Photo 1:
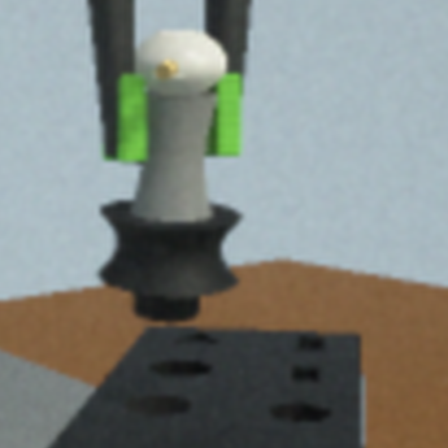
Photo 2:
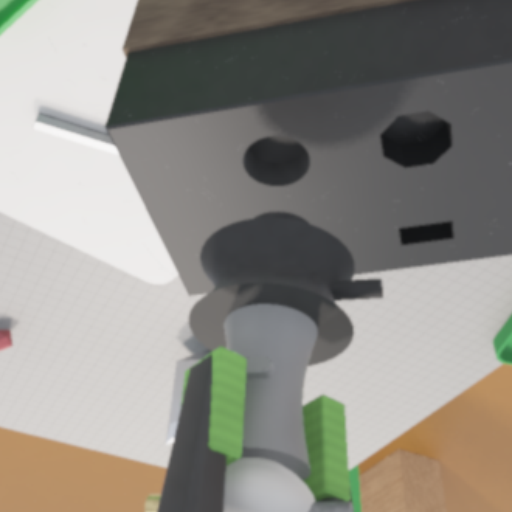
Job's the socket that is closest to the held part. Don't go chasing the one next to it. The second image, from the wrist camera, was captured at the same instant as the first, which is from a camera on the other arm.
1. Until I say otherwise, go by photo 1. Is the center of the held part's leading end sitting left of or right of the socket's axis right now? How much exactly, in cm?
right, 0.17 cm
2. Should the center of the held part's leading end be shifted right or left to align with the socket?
left
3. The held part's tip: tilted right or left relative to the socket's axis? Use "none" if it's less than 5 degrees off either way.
none
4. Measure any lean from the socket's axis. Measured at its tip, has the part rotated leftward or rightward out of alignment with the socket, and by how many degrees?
Leftward, 3°
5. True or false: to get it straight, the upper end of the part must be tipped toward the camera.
False
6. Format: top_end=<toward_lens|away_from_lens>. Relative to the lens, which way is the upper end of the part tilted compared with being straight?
top_end=toward_lens
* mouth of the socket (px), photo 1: [158, 404]
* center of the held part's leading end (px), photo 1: [165, 312]
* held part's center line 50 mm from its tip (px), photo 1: [176, 102]
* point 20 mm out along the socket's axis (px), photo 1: [158, 323]
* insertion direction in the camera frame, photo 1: [0.02, 0.99, 0.15]
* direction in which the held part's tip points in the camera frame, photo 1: [-0.03, 0.97, 0.25]
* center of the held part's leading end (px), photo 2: [280, 233]
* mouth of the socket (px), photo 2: [276, 162]
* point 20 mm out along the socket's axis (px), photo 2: [275, 221]
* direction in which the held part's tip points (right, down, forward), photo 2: [0.07, -0.75, 0.66]
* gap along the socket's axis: 2.24 cm
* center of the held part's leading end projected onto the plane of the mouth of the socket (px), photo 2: [281, 166]
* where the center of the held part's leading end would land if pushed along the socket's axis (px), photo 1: [166, 404]
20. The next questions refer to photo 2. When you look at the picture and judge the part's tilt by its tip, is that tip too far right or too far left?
The tip is too far right.
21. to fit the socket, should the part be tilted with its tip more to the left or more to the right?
left
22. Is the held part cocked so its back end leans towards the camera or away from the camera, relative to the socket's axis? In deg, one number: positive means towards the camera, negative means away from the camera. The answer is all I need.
-5
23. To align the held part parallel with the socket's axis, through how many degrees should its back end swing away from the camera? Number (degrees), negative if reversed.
-5
